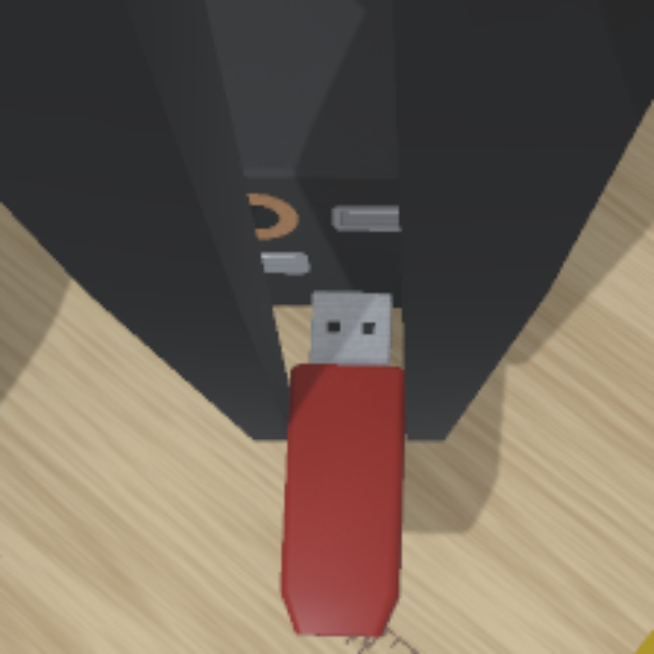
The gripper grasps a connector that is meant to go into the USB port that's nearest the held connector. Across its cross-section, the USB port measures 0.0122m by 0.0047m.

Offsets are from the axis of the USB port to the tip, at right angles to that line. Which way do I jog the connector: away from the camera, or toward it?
away

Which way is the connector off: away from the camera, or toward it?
toward

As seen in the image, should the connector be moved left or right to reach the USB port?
Right

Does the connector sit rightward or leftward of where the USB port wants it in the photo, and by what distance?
Leftward, 4 mm

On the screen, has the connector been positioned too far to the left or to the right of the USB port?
It has been positioned too far to the left.

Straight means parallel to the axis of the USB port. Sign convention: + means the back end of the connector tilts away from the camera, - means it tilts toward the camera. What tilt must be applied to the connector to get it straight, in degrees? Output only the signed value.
-9
